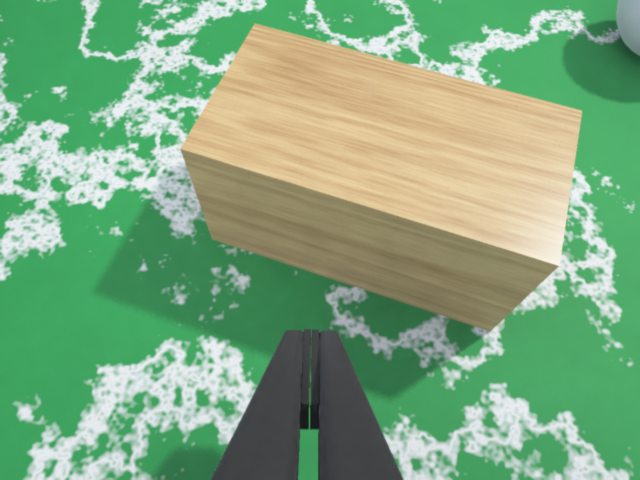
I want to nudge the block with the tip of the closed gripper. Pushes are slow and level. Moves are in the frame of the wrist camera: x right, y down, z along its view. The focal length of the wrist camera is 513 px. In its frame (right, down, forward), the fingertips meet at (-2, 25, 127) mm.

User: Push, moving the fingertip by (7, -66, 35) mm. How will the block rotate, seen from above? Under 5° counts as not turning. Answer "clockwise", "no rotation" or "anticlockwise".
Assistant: clockwise

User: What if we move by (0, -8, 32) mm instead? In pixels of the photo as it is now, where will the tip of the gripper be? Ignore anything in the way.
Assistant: (313, 295)
